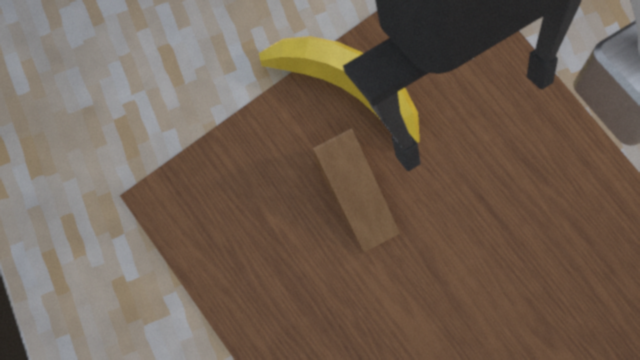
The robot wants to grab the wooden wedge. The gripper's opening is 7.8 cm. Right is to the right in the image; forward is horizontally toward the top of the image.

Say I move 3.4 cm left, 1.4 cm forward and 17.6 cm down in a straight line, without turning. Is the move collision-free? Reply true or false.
false
